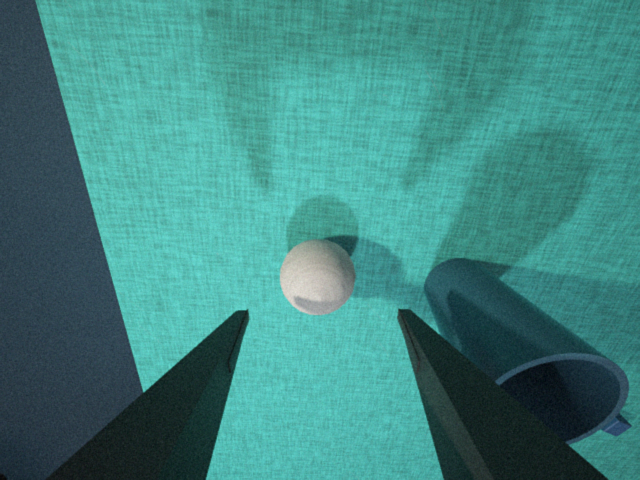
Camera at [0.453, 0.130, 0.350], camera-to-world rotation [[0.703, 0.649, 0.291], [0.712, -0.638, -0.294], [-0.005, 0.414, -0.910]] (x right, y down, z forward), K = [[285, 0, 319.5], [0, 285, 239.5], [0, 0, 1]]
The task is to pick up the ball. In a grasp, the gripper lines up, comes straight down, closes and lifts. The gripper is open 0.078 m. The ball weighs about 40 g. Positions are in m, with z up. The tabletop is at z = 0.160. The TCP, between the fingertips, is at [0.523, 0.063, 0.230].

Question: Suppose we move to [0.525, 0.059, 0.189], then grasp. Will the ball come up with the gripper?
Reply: Yes.

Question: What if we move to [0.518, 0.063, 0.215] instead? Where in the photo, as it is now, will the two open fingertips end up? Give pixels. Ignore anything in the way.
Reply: [249, 292] and [386, 291]

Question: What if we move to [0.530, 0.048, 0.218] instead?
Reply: [247, 322] and [379, 321]
